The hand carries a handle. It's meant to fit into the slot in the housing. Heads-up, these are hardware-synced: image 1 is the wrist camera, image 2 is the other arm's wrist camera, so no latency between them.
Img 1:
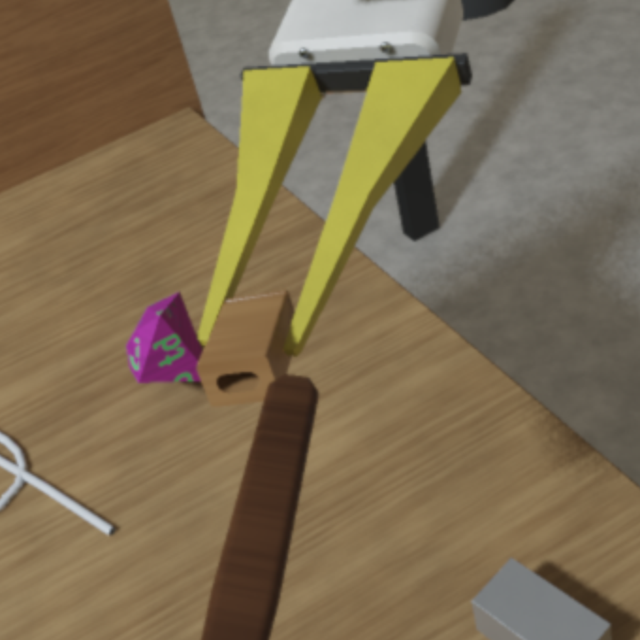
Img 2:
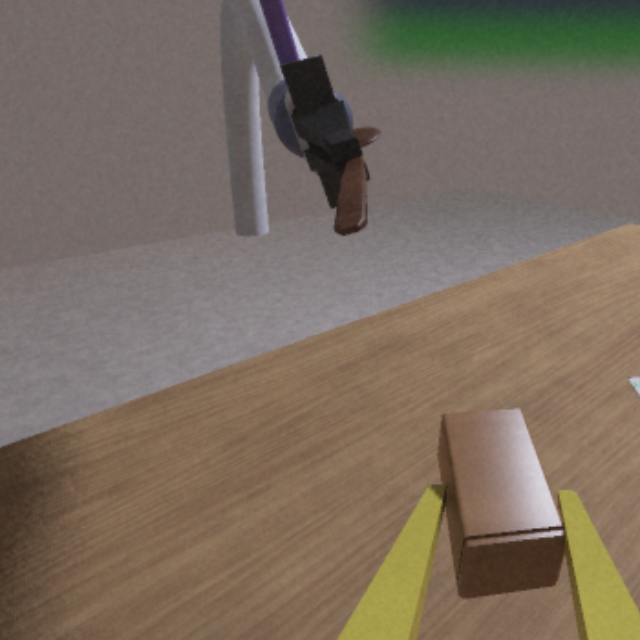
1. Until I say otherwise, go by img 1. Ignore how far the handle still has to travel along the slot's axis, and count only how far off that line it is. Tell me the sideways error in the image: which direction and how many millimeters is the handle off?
Right, 13.7 mm
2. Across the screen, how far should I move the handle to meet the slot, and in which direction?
13.7 mm to the left
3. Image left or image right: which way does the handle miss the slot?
Image right
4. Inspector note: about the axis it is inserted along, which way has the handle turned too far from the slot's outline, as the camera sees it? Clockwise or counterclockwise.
clockwise
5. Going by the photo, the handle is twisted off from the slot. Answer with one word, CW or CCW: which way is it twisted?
CW
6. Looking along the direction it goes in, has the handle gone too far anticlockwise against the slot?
No
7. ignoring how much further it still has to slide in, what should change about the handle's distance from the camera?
make it farther
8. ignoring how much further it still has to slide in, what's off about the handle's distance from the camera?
it's too close
